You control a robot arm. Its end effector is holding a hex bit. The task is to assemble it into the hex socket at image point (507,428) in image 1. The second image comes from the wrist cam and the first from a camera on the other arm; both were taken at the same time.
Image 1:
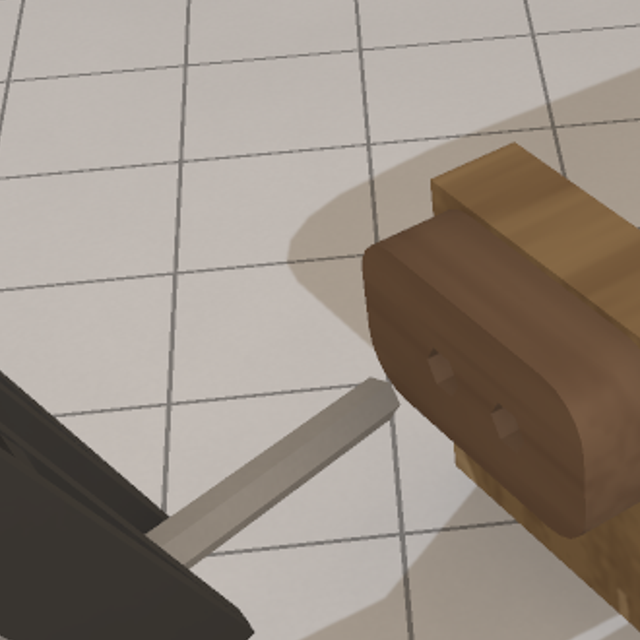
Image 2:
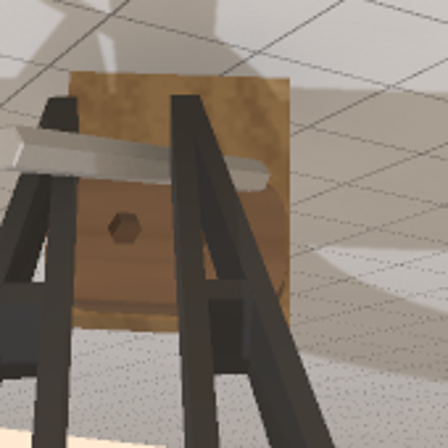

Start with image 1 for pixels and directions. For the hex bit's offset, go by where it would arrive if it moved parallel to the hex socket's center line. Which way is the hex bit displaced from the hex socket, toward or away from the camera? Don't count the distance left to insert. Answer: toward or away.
away

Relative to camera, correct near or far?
Near

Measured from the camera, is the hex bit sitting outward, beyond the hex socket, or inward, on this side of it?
Outward

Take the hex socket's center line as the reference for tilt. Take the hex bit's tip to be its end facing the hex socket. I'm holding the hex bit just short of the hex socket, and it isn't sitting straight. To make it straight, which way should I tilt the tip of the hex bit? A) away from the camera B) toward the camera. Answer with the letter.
B

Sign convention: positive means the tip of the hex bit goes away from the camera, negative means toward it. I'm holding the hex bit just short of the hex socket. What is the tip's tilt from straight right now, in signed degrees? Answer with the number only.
26

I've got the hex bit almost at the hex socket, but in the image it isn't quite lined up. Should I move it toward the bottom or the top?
bottom

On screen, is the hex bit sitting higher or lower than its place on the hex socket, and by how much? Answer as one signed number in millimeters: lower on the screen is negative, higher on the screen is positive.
+7.9 mm

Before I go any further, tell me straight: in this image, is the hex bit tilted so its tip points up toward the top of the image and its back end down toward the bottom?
Yes
